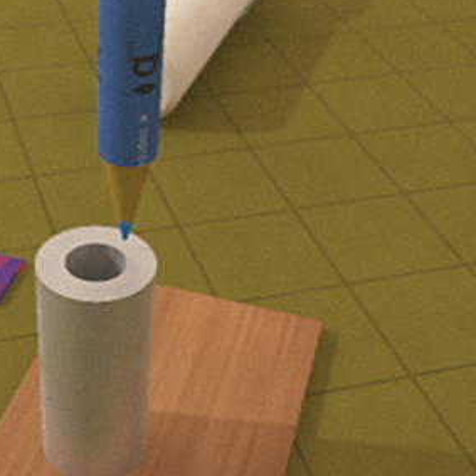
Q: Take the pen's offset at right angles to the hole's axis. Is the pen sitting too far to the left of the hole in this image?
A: No

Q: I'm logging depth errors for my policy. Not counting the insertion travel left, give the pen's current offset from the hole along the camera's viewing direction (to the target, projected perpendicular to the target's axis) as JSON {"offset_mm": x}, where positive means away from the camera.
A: {"offset_mm": 4}

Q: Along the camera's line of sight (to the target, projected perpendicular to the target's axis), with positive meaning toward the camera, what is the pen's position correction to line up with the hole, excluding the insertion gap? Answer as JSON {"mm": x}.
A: {"mm": 4}
